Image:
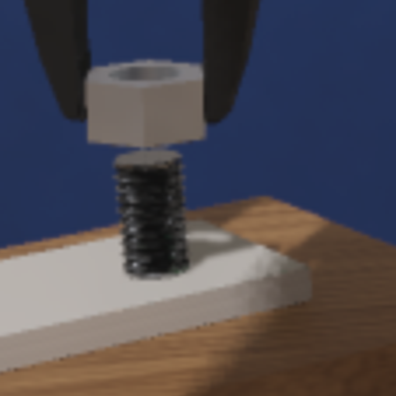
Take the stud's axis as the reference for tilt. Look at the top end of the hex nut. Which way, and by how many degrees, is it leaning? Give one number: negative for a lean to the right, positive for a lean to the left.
-3°
